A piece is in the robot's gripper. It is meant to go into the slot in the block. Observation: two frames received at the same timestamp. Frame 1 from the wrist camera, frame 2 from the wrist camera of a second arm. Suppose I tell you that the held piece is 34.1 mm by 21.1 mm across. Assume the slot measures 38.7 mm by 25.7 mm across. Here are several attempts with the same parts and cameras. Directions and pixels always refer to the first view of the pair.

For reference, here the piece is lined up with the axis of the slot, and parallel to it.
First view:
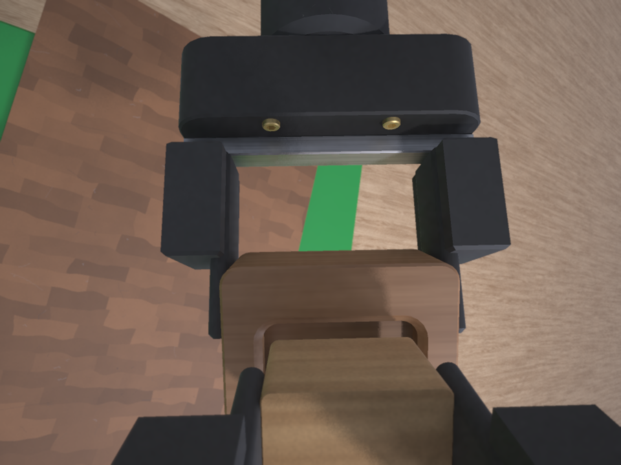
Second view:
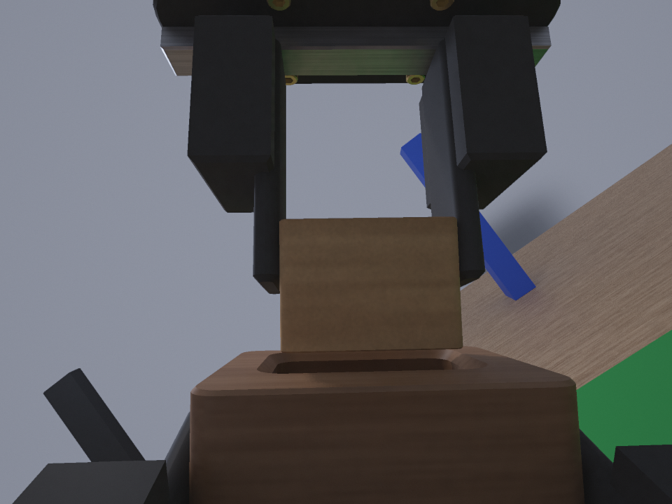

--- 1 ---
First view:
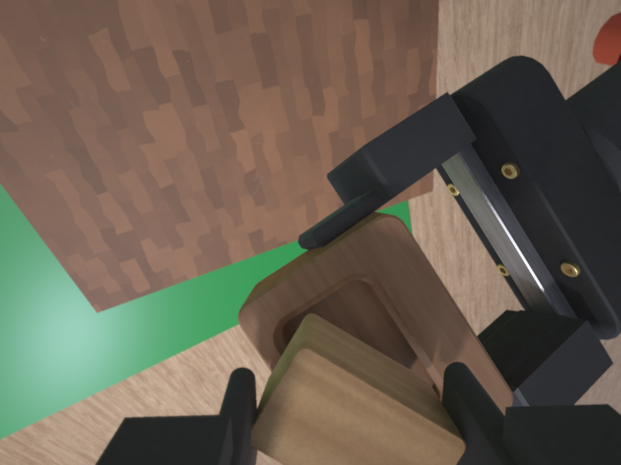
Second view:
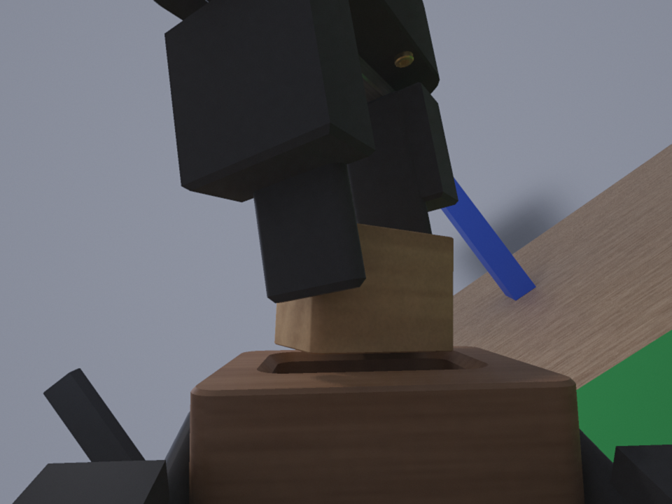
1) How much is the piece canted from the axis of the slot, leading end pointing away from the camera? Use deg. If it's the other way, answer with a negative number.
+2.7
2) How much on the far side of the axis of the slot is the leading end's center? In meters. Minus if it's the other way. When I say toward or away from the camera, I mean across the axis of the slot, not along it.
+0.0018

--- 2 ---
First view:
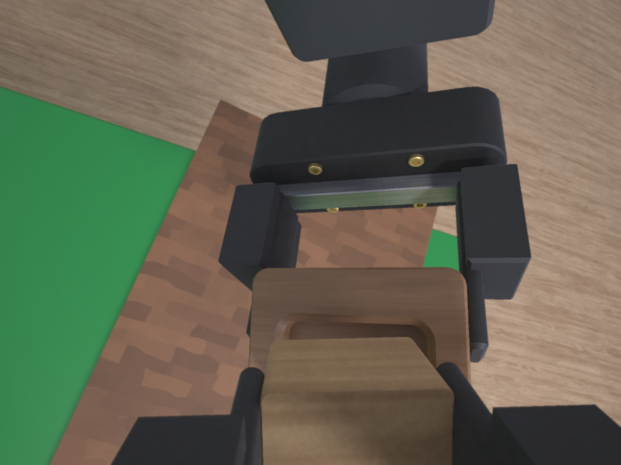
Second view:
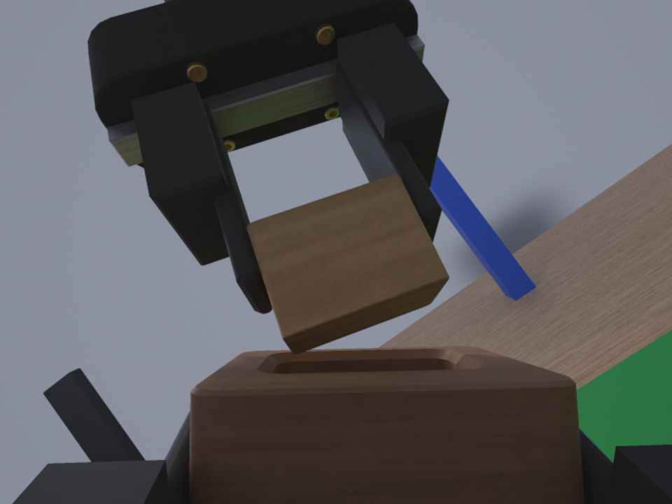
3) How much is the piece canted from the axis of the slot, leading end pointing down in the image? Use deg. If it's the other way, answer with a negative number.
-16.4
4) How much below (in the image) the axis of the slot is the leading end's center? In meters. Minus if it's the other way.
+0.0004

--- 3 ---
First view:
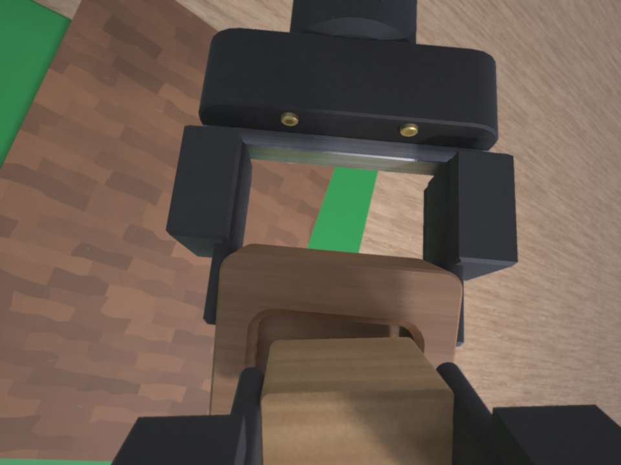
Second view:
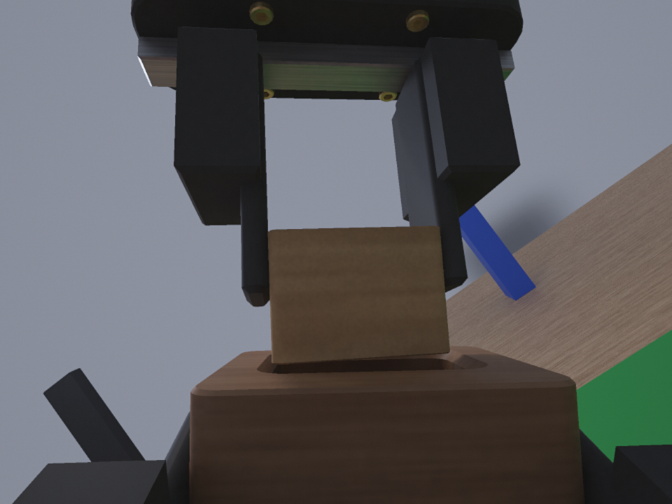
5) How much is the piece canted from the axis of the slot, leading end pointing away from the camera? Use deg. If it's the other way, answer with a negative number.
-2.4
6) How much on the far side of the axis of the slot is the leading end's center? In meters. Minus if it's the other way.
+0.0015

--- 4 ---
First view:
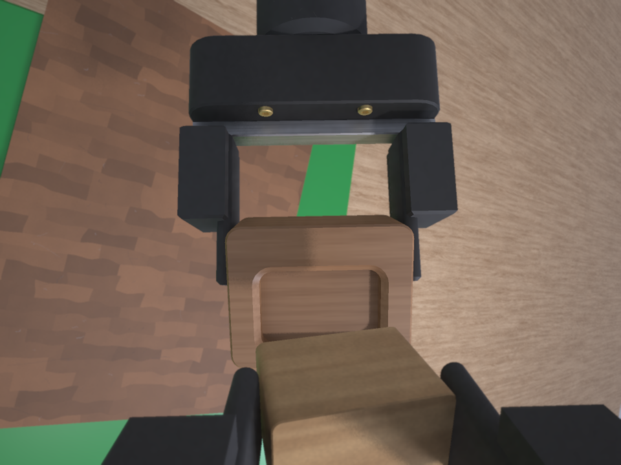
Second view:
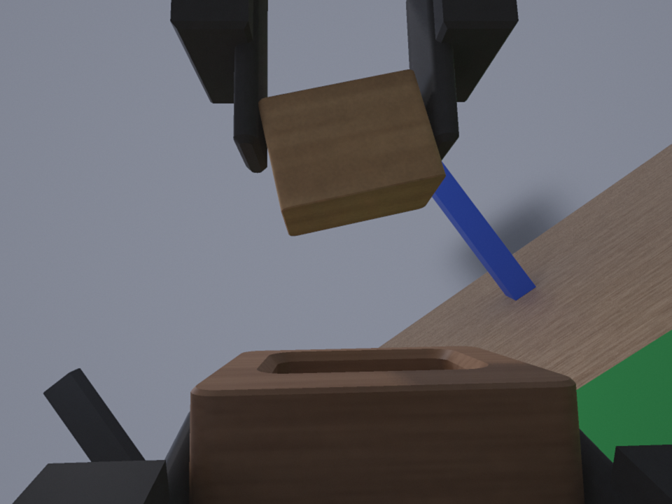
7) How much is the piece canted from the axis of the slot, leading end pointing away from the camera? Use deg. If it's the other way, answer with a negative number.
-8.6
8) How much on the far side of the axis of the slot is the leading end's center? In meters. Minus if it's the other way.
+0.0032

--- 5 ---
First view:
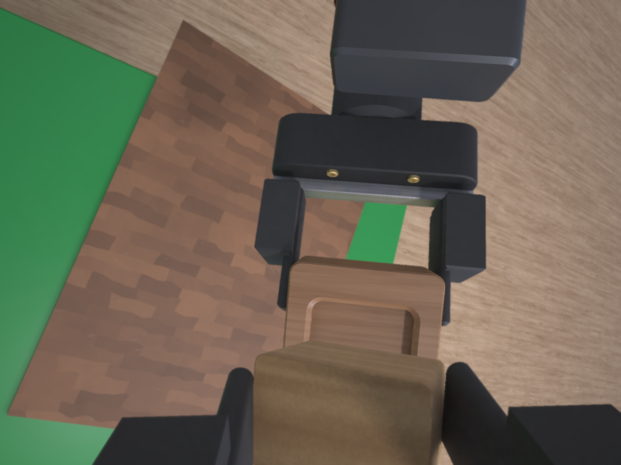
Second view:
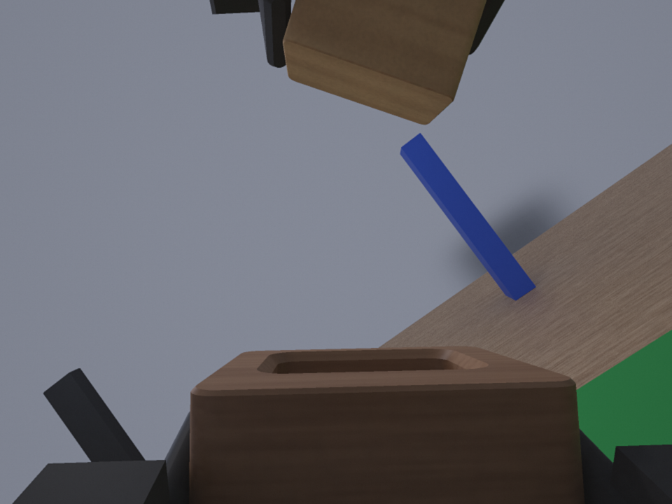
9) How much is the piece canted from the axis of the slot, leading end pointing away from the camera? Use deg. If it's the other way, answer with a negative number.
+11.7
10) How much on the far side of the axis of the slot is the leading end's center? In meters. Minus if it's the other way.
-0.0041
